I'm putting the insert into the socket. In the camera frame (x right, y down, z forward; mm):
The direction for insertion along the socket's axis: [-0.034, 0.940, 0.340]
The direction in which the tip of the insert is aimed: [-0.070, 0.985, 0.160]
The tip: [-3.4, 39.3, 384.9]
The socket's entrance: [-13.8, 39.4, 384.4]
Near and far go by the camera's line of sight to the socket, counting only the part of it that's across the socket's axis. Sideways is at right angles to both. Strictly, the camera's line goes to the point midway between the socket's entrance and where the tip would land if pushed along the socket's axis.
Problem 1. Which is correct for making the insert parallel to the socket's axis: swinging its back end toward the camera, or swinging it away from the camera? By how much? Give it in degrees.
Toward, 11°
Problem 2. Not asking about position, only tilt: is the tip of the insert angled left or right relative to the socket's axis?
Left
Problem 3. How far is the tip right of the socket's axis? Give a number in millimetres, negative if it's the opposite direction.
+10
